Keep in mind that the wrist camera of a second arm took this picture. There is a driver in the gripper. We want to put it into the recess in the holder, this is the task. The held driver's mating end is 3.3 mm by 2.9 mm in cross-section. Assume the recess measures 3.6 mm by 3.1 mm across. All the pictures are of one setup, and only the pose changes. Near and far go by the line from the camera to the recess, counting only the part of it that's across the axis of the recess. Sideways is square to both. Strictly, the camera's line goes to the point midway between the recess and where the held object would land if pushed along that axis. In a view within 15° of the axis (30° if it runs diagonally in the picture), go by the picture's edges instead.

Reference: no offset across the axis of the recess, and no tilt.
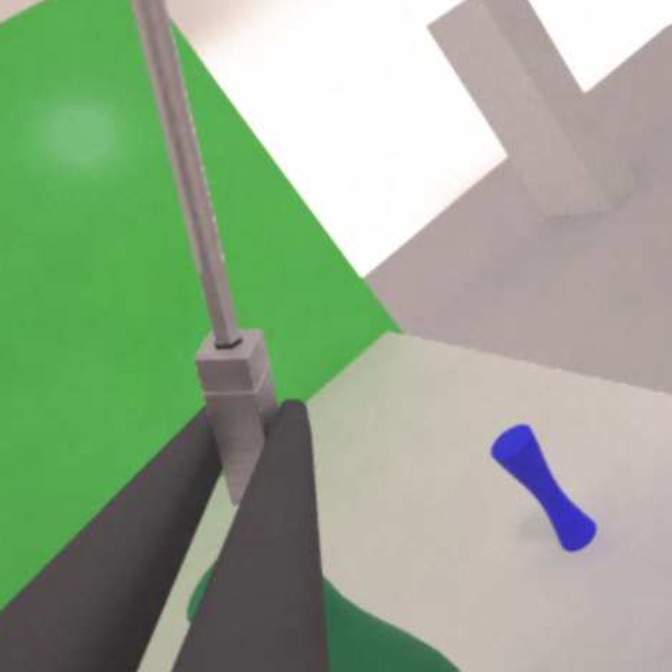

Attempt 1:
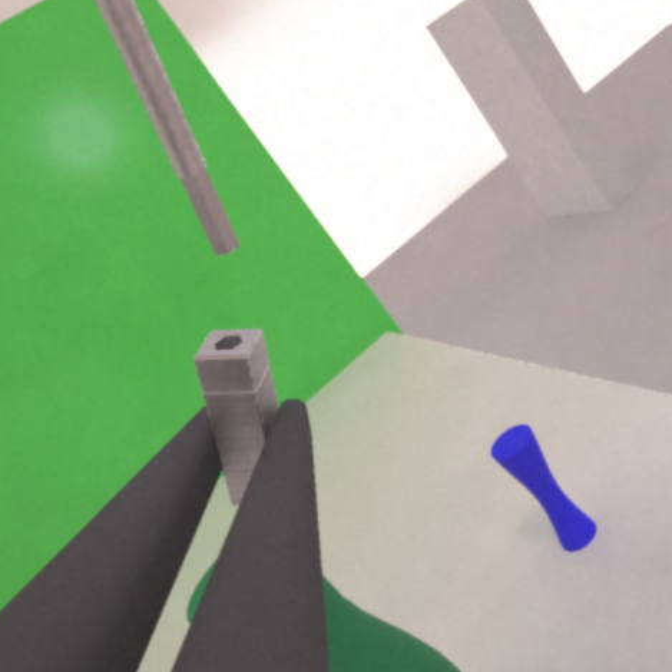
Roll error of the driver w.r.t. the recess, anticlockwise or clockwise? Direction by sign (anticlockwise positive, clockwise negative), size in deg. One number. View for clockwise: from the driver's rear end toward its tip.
-1
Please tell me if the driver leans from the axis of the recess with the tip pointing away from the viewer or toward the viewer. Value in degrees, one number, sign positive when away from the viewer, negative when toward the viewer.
0
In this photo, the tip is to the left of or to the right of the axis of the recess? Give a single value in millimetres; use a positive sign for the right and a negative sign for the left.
2

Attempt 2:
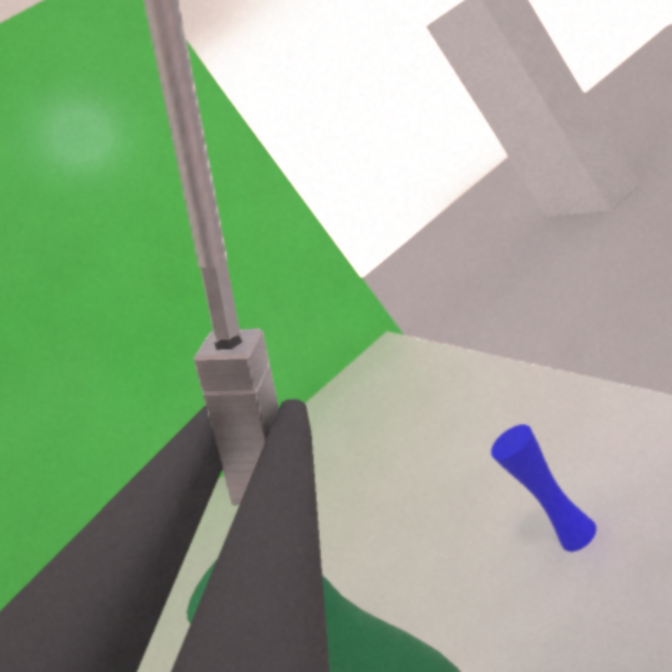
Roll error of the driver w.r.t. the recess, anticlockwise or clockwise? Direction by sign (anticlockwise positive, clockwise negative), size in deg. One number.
1
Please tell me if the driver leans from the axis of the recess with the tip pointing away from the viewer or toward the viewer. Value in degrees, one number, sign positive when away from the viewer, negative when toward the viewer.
1
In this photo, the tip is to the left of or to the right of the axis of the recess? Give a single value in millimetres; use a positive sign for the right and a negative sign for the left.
0

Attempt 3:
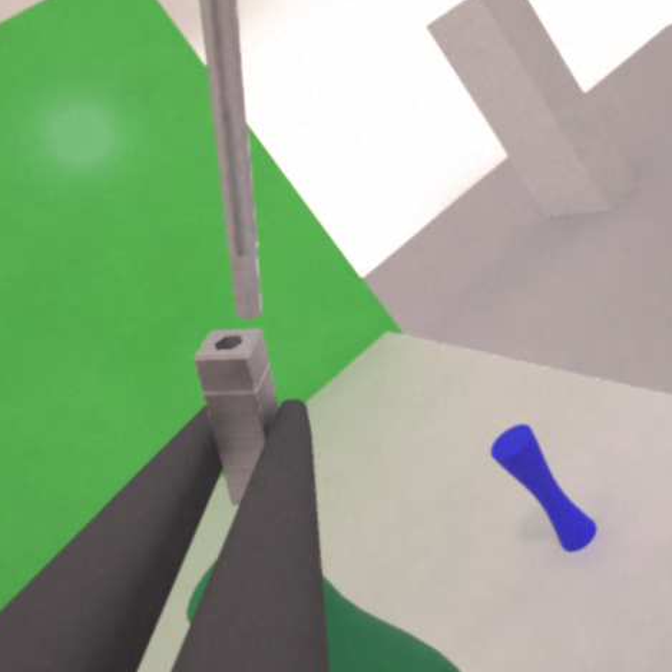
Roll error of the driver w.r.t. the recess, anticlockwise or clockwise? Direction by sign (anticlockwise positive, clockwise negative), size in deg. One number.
-18
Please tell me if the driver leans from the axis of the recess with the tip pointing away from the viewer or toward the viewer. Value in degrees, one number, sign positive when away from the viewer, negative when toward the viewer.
15
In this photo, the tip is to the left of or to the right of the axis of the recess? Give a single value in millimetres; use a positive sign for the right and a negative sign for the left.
3

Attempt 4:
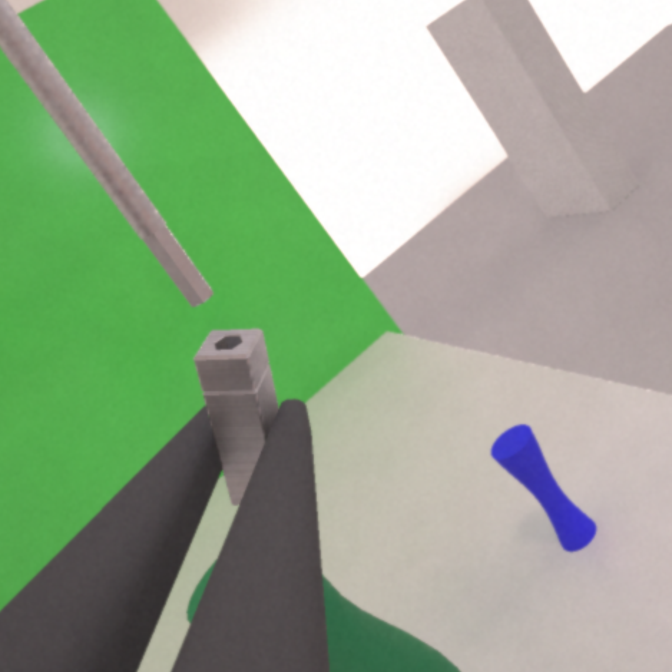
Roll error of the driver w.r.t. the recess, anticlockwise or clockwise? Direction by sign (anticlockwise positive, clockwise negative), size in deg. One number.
-1
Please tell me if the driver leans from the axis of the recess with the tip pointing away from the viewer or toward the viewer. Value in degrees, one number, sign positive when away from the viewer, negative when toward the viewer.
-11
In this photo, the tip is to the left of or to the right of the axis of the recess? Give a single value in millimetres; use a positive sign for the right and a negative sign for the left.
-2

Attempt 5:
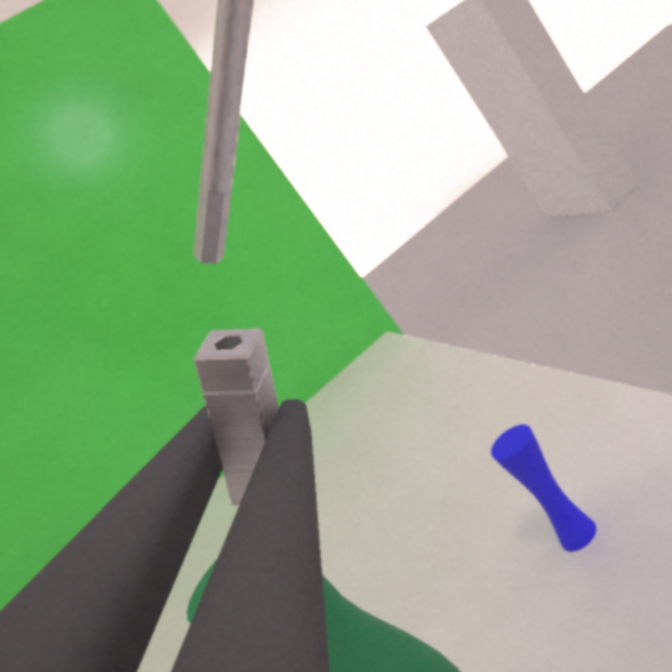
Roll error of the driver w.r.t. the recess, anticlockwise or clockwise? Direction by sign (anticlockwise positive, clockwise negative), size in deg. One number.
19
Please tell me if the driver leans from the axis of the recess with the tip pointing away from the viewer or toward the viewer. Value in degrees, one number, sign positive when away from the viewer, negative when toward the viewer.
15
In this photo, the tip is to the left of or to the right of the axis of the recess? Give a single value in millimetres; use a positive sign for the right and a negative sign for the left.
0

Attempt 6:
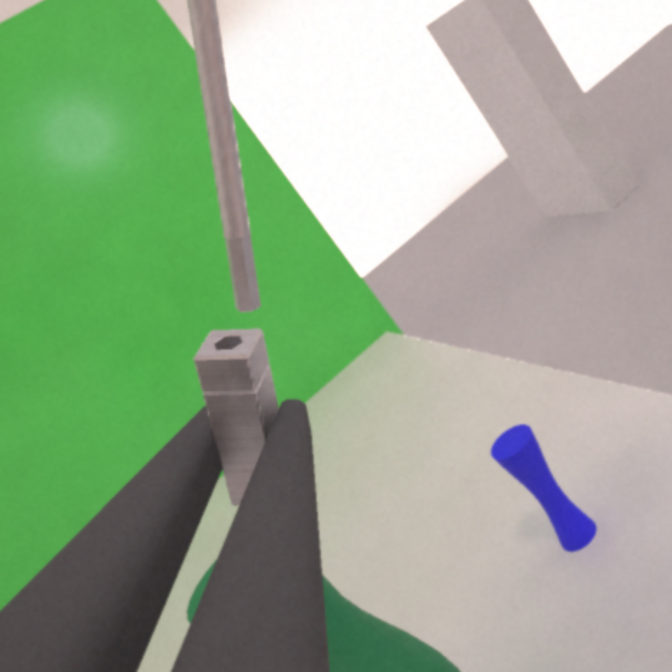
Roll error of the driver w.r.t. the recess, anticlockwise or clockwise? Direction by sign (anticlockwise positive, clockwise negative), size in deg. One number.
6
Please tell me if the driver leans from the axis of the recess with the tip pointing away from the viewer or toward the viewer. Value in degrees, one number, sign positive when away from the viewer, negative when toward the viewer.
-9
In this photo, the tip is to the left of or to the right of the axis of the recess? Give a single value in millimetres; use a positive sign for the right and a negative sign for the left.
3

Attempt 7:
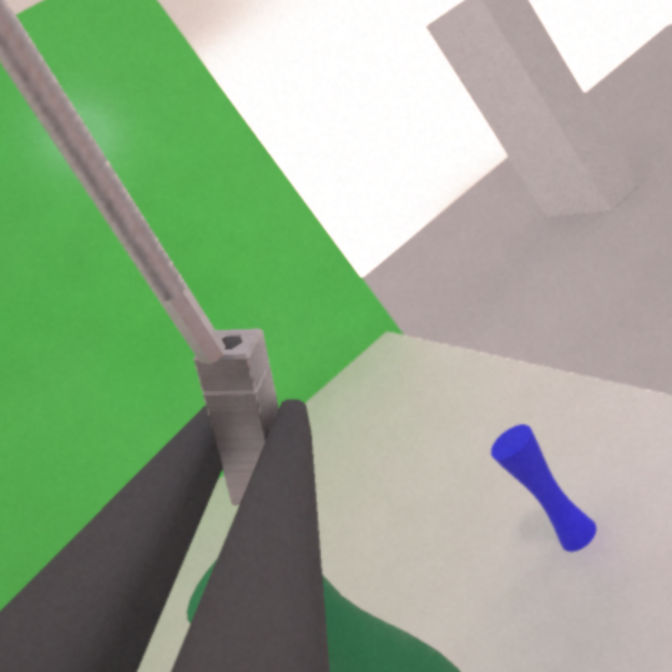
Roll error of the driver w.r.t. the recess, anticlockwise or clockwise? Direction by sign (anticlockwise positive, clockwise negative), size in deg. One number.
-20
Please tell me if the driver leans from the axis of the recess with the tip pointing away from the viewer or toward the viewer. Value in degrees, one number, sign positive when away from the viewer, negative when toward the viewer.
3
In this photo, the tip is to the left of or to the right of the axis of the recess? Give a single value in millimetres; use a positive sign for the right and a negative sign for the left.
-2
